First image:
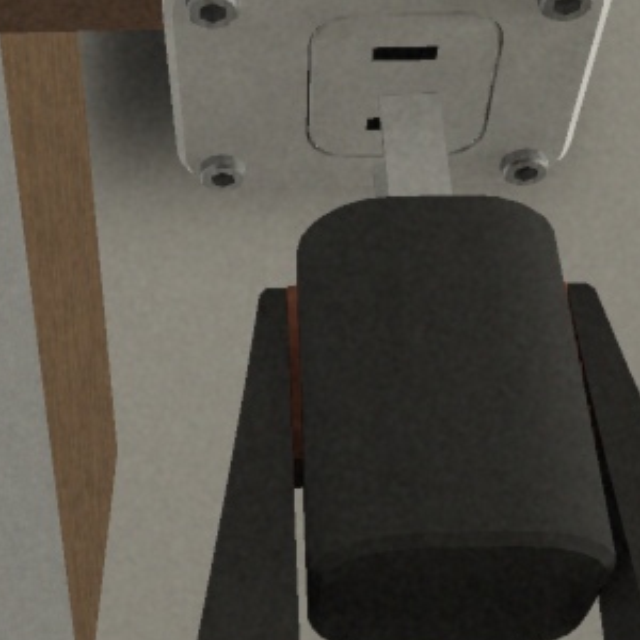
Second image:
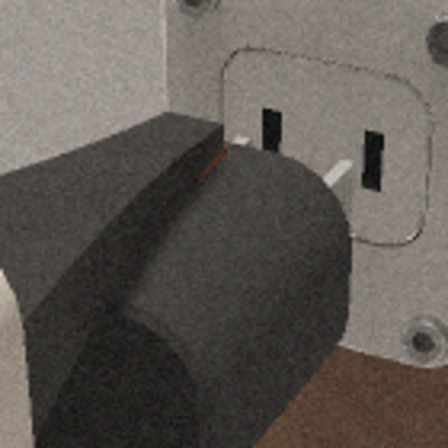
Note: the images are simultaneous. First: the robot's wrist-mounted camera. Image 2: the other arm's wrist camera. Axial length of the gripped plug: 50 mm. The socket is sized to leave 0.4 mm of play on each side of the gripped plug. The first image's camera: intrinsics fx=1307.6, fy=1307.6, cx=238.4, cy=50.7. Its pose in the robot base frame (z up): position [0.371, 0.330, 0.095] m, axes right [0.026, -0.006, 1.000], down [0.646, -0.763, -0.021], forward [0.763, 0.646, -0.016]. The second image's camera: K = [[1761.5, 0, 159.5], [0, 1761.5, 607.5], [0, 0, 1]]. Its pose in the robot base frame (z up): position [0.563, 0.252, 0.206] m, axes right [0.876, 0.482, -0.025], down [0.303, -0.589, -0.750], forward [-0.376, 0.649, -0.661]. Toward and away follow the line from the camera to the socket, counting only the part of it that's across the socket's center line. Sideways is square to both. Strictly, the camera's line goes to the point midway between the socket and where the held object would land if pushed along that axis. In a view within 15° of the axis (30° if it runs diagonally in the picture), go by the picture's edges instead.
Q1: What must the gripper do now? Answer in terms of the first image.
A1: It's lined up and straight, so push it straight in.

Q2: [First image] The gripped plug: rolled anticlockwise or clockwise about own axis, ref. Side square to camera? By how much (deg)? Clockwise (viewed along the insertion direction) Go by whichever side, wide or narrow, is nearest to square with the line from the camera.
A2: clockwise, 8°
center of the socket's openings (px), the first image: x=400, y=89
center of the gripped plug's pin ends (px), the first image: x=403, y=131
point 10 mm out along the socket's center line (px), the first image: x=408, y=161
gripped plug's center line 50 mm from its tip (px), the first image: x=454, y=599
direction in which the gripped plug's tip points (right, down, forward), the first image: [-0.01, -0.77, 0.64]
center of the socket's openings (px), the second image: x=321, y=149
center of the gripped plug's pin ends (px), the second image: x=296, y=173
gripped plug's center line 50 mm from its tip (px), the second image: x=68, y=402
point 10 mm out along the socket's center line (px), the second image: x=283, y=187
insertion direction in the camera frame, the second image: [0.48, -0.59, 0.65]
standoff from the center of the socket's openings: 6.1 mm
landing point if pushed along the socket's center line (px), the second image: x=319, y=150
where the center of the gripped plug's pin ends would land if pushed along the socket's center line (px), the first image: x=399, y=88
